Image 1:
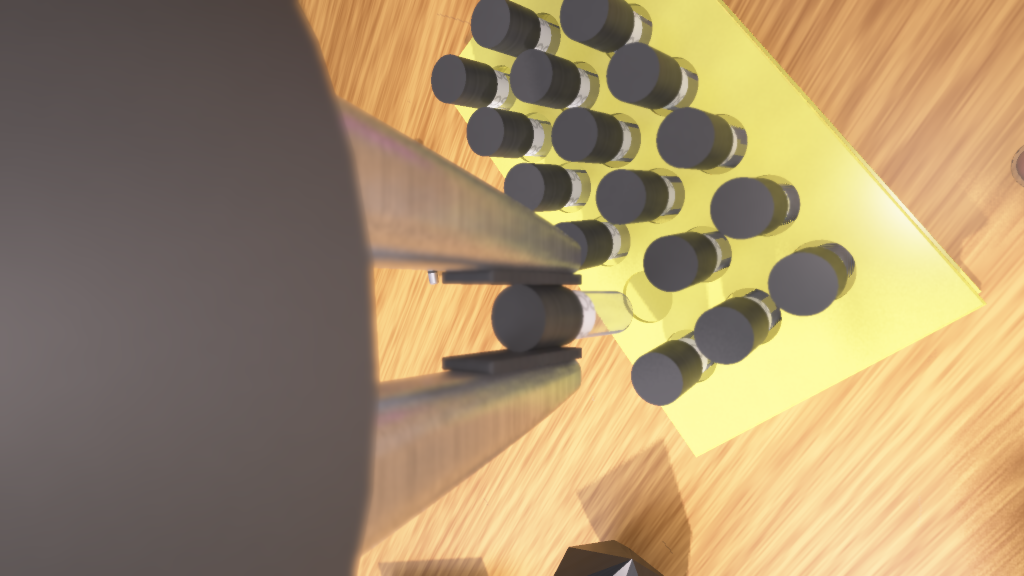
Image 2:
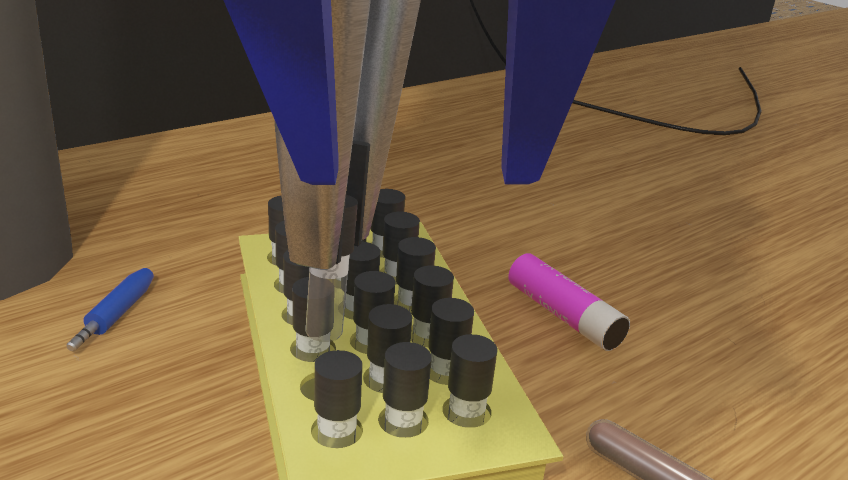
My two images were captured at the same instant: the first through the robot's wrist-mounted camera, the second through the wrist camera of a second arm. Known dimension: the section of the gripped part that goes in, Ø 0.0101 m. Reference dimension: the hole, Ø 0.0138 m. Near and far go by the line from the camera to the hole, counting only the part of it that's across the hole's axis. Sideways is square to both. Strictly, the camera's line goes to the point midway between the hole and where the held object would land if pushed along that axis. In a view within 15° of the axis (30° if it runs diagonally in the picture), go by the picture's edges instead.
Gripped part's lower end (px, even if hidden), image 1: (614, 312)
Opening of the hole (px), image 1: (647, 296)
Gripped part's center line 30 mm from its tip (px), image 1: (543, 316)
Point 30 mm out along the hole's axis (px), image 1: (591, 317)
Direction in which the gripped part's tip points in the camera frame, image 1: [0.58, 0.01, 0.81]
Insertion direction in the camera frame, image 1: [0.57, -0.14, 0.81]
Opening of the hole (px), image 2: (324, 386)
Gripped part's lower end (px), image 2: (323, 333)
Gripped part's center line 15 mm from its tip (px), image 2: (327, 283)
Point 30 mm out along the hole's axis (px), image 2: (325, 297)
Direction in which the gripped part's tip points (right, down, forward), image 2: [-0.11, 0.93, 0.36]
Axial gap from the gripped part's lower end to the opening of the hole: 18.8 mm
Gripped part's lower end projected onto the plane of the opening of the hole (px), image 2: (323, 387)
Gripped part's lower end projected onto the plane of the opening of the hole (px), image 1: (647, 299)
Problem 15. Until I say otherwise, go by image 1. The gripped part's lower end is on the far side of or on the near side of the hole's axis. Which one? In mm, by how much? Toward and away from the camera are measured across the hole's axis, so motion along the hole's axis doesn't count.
Far side, 0.2 mm
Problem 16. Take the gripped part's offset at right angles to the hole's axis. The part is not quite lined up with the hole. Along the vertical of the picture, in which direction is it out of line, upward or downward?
Downward
